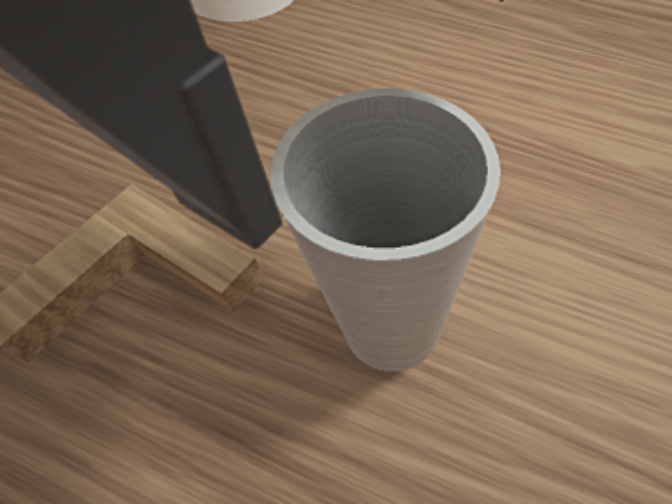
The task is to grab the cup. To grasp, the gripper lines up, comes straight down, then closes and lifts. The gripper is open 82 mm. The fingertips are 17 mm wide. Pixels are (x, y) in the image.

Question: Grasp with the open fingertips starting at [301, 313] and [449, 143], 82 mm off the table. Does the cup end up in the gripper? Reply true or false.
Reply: true
